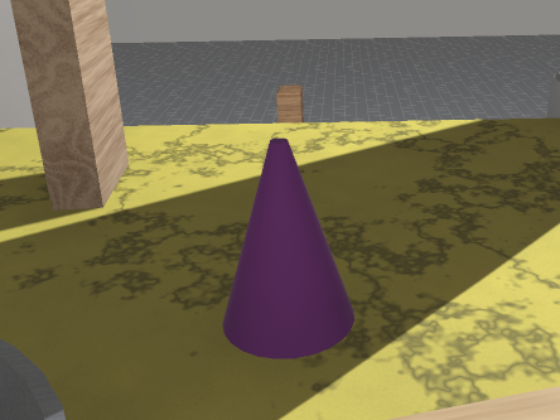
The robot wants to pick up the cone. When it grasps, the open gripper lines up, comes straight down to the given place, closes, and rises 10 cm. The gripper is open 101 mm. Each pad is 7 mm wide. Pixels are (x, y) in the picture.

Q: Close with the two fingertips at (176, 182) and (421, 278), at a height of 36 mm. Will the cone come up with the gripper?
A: Yes.
